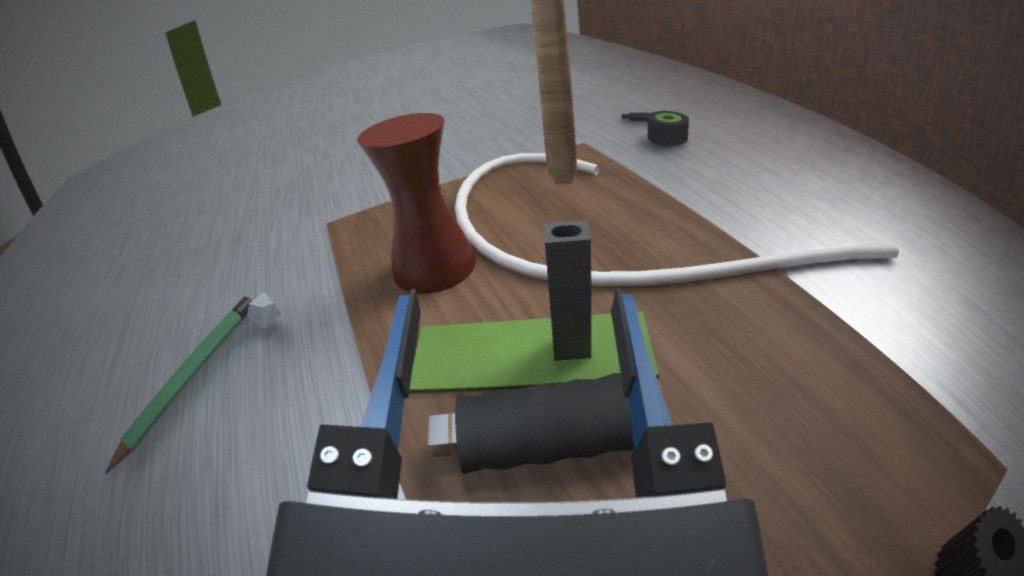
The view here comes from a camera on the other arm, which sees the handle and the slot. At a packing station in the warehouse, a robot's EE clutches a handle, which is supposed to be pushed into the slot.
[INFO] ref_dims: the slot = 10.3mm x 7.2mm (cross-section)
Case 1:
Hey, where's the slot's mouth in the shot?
x=566, y=231

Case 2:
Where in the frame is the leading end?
x=563, y=182

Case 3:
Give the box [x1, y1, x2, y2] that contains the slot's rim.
[551, 225, 581, 237]

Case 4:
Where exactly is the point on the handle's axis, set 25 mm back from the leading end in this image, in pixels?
x=556, y=101

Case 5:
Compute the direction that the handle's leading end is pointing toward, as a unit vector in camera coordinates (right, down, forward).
[0.11, 0.85, 0.52]

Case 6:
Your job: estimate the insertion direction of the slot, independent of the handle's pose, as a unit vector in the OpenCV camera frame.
[0.11, 0.77, 0.63]

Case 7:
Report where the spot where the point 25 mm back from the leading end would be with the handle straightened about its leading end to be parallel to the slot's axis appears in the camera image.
x=557, y=104

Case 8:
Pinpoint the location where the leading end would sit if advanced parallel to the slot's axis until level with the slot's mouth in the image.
x=566, y=238

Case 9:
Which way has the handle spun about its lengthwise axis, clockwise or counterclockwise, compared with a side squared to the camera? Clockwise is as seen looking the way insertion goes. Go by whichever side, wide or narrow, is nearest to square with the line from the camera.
Clockwise

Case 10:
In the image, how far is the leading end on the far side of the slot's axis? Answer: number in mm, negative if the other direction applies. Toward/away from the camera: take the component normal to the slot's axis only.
-4

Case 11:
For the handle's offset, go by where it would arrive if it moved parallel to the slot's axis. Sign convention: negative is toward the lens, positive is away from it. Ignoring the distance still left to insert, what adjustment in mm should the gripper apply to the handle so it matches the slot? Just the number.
4

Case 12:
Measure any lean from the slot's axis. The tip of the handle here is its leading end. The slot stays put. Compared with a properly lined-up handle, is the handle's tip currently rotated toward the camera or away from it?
The tip is rotated 8° toward the camera.

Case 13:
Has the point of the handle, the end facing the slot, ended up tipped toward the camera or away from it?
Toward the camera

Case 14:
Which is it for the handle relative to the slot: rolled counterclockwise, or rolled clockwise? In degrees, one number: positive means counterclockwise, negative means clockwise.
-13

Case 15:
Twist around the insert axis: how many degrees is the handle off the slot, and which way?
13°, clockwise
